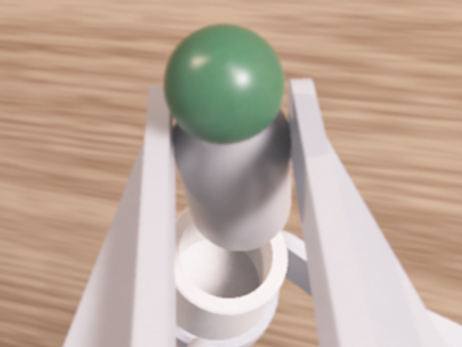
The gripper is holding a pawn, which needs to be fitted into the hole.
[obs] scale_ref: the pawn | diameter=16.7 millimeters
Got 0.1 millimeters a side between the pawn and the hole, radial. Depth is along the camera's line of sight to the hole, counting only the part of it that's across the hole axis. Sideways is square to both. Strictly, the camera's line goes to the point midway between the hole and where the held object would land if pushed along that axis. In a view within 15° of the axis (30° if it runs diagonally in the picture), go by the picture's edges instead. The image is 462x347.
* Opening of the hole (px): (226, 252)
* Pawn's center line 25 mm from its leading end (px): (232, 147)
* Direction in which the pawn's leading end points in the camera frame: [0.09, 0.44, 0.89]
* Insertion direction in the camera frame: [-0.10, 0.52, 0.85]
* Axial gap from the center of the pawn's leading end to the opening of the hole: 18.3 mm
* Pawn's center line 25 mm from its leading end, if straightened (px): (264, 133)
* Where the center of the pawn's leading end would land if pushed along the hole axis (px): (225, 242)

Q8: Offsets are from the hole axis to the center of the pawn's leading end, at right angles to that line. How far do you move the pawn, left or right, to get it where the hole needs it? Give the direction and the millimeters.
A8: 0.9 mm right

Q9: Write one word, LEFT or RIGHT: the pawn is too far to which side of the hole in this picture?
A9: LEFT

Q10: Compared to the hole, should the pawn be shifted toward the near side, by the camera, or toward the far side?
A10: Toward the near side, 1.8 mm.

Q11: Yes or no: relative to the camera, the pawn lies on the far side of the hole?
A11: Yes

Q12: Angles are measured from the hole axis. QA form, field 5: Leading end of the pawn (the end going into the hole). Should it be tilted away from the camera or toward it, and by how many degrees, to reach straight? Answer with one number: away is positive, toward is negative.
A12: -8°

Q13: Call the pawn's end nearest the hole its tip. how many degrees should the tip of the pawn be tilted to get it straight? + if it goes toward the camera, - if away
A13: +8°

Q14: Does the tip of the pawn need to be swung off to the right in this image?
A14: No.
